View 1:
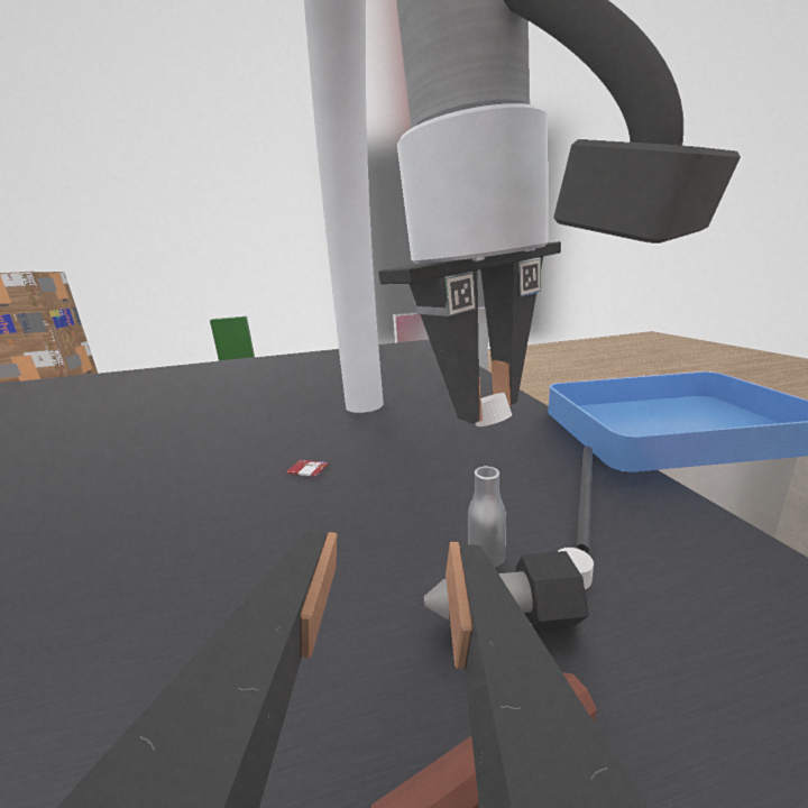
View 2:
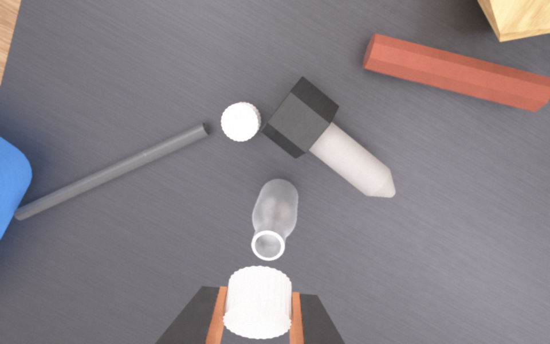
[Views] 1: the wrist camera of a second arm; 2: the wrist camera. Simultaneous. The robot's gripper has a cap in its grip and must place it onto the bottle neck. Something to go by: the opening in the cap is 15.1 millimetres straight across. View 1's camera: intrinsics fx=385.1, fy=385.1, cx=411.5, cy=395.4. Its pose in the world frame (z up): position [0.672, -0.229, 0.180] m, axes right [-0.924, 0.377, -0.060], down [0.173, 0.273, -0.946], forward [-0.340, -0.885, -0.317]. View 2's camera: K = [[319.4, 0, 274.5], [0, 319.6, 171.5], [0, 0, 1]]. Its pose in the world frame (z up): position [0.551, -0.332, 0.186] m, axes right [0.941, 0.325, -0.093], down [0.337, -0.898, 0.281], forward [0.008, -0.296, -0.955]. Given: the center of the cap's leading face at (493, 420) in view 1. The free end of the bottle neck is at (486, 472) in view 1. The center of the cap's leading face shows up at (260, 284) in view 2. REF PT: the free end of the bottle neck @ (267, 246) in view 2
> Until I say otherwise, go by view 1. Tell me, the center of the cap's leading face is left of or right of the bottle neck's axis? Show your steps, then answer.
Leading end at (493, 420), bottle neck at (486, 472)
Gap along the axis ≈ 36.0 mm
Pushed straight on, it lands at (493, 476)
Its miss has a component of 6.6 px right
Scale that way ≈ 1.72 px/mm
Offset = 6.6 / 1.72 = 3.8 mm
Answer: right

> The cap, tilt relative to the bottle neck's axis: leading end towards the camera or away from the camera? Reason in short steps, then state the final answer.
Leading end at (493, 420)
10 mm back along its center line: (488, 403)
If it were straight, that would be at (494, 403)
The difference has a component of 1.2 px away from the camera
At about 0.62 px/mm, that's 1.2 / 0.62 = 1.9 mm
Its rear end leans asin(1.9 / 10) = 11° that way, so its leading end points towards the camera
Answer: towards

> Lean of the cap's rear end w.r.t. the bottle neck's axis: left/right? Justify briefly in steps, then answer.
Leading end at (493, 420)
10 mm back along its center line: (488, 403)
If it were straight, that would be at (494, 403)
The difference has a component of 5.9 px left
At about 1.85 px/mm, that's 5.9 / 1.85 = 3.2 mm
Its rear end leans asin(3.2 / 10) = 19° that way, so its leading end points right
Answer: left

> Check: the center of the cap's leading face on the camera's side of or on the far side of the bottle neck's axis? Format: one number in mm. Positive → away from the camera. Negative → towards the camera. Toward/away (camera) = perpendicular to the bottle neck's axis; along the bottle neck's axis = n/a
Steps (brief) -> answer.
View 1: leading end at (493, 420), bottle neck at (486, 472)
View 2: leading end at (260, 284), bottle neck at (267, 246)
Let g be the gap along the axis, d the offset away from view 1's camera, and s the offset to the right in view 1
s ≈ 3.8 mm
In view 1 it looks 28.7 mm out along the axis: 0.87 g + 0.5 d = 28.7
In view 2 it looks 0.4 mm across the axis (right is positive): -0.65 d - 0.76 s = 0.4
Solving: g = 35.9 mm, d = -5.1 mm
Answer: -5.1

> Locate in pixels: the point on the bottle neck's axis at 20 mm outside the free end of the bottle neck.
(486, 441)

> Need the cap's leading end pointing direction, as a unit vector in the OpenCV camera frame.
[0.33, 0.94, 0.06]

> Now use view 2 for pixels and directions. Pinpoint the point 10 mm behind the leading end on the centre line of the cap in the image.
(257, 314)

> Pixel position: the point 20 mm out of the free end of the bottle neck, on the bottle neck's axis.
(261, 272)

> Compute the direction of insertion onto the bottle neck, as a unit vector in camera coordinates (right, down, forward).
[0.09, -0.28, 0.96]

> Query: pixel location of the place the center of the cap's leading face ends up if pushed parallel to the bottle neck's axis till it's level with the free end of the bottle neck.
(271, 233)

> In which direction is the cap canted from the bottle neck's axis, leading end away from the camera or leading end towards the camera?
towards

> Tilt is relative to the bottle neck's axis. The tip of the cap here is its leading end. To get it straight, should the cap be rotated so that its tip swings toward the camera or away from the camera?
Away from the camera

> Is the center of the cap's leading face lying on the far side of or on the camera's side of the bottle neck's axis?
camera's side
